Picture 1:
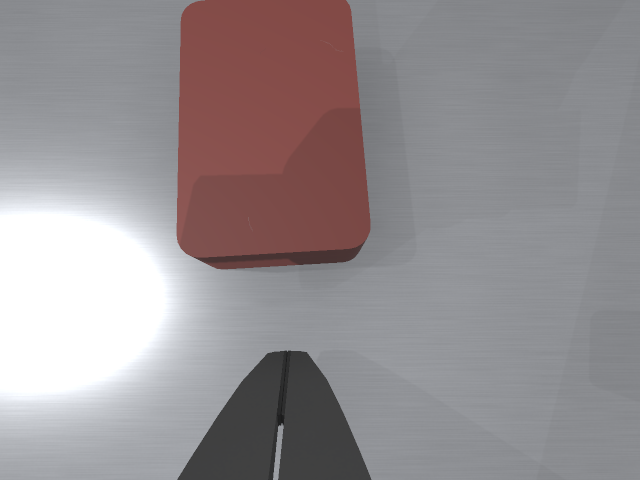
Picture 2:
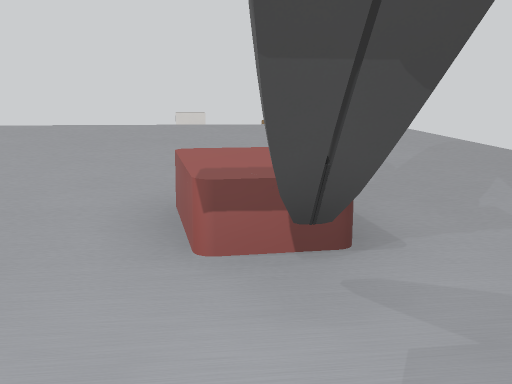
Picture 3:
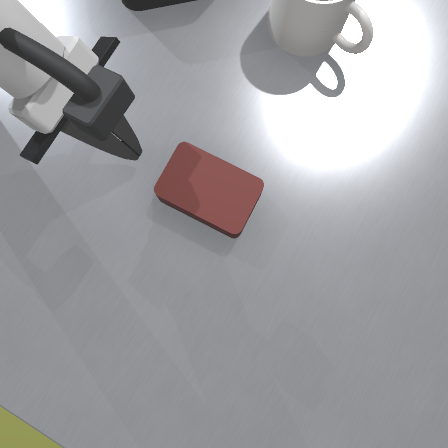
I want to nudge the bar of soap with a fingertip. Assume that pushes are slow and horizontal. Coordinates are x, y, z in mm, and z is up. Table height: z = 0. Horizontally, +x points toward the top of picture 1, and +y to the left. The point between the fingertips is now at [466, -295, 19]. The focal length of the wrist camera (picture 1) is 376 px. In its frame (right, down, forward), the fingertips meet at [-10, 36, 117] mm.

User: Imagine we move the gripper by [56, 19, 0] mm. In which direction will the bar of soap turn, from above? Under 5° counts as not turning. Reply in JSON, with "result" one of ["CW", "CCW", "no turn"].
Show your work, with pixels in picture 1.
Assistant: The push goes from [287, 355] to [235, 183].
In picture 1, it goes mostly up.
The center of mass is at [274, 135]. Projected to the push's height, it's at [272, 127].
The push's line passes left of the center of mass.
Pushing up, left of the center of mass, turns it clockwise.
Answer: {"result": "CW"}
